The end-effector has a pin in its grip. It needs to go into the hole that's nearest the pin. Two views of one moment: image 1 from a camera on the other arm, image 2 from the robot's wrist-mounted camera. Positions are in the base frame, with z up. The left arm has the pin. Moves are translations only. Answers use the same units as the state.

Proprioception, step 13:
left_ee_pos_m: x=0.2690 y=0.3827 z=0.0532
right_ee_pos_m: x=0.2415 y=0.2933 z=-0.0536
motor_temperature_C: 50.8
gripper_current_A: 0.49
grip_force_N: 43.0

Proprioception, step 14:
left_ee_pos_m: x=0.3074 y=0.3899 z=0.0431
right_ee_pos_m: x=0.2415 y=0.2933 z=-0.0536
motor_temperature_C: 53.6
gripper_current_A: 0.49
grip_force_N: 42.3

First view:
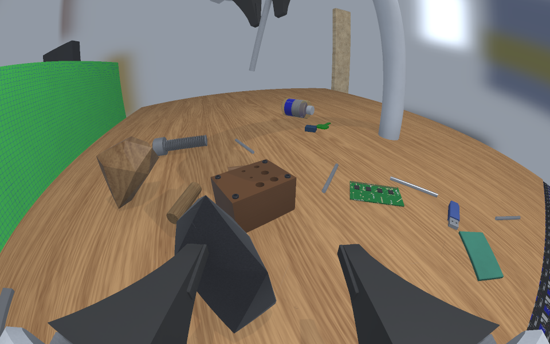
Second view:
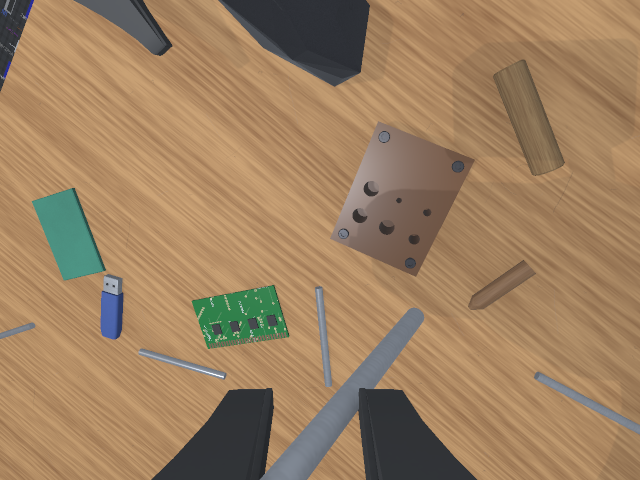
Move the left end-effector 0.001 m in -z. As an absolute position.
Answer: x=0.3074 y=0.3899 z=0.0421
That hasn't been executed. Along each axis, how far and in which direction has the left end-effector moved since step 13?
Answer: x=0.0384 y=0.0072 z=-0.0101
